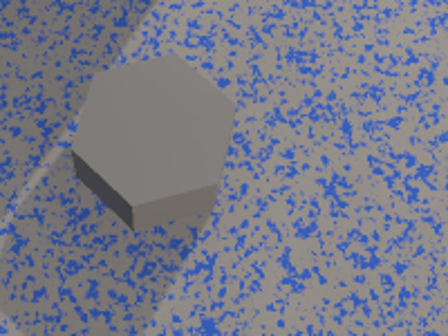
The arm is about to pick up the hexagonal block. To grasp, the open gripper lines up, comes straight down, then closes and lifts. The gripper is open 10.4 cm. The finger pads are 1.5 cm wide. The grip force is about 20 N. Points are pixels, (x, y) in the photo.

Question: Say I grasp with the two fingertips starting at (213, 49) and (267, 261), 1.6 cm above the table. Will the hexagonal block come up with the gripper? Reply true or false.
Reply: false
